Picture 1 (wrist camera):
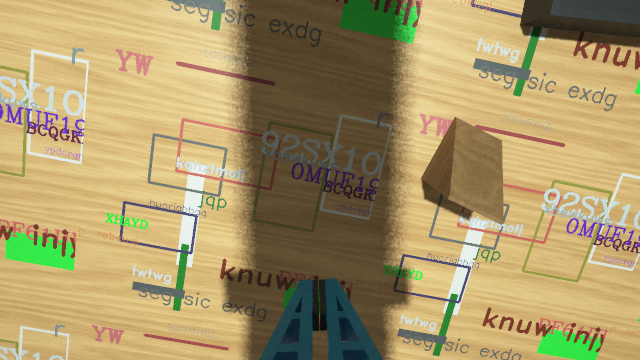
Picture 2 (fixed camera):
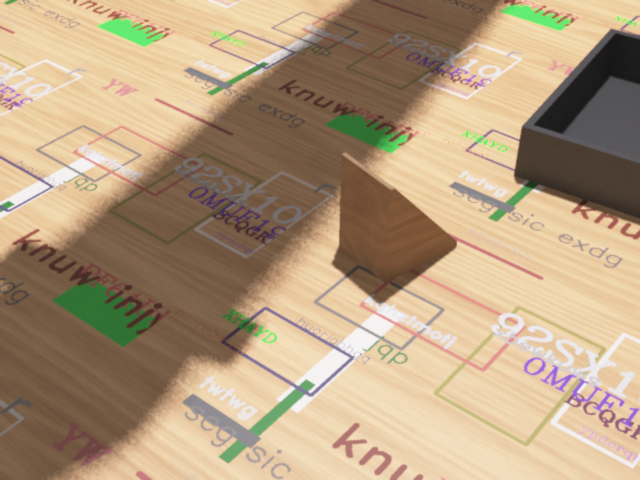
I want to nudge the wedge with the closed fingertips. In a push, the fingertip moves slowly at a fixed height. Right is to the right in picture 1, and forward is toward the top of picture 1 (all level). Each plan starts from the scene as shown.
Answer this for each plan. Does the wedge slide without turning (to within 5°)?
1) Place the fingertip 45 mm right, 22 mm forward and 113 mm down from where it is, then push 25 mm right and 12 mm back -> No
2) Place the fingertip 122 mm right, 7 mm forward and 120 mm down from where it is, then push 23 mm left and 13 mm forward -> No
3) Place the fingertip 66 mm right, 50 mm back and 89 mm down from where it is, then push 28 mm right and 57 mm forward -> No
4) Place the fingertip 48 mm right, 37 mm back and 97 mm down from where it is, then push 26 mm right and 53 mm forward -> No
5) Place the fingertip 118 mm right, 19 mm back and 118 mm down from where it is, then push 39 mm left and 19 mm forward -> No
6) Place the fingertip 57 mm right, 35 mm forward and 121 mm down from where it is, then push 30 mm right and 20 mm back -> No
